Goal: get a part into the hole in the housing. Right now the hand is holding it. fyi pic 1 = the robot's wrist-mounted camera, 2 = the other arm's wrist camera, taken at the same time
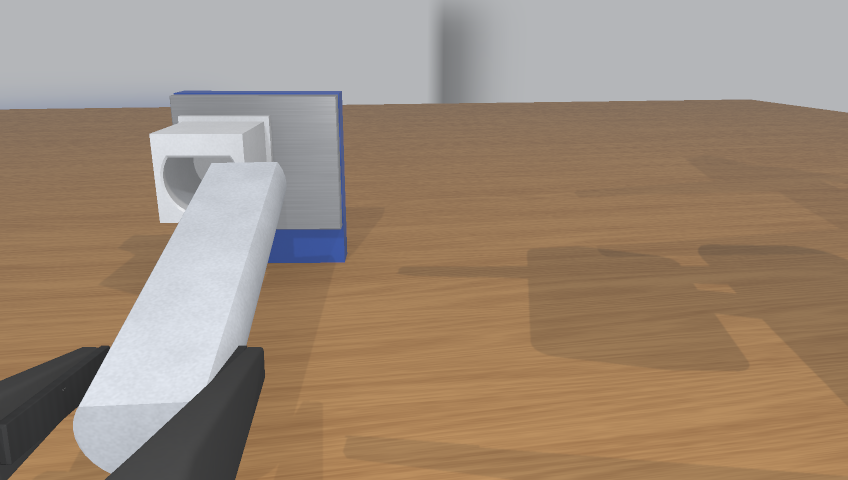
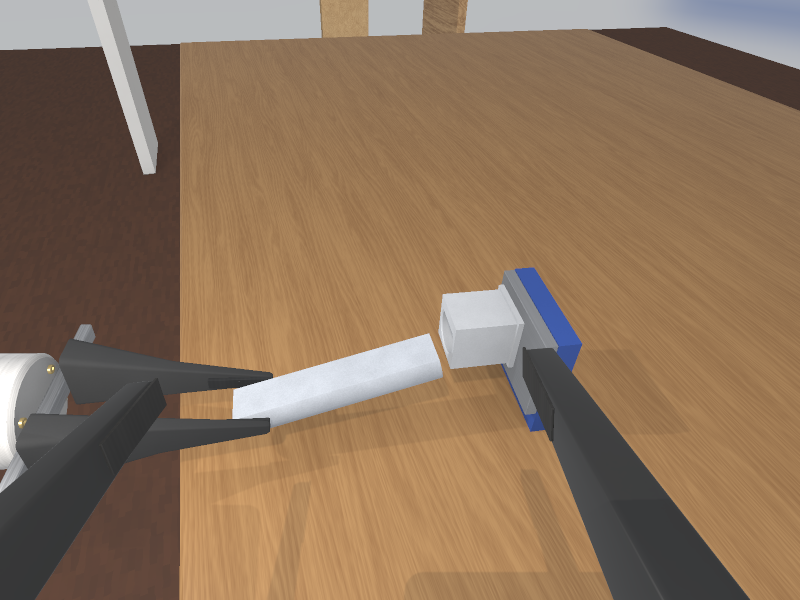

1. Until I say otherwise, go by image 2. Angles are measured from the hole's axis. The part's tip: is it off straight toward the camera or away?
Toward, by 6°.
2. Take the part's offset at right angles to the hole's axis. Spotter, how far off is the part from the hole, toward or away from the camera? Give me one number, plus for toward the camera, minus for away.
+14.1 mm
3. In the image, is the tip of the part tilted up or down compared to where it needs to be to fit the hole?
up
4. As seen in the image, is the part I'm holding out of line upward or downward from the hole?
downward
